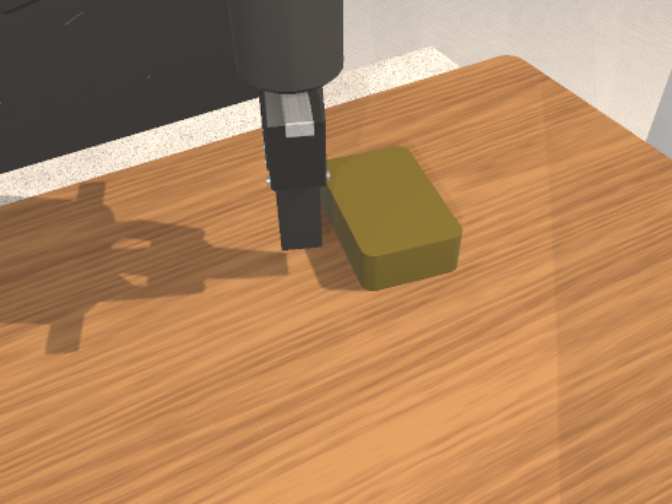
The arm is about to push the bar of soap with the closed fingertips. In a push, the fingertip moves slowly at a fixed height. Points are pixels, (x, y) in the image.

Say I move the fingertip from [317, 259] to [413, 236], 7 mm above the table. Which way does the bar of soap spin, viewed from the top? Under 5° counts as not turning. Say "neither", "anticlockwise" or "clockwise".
anticlockwise
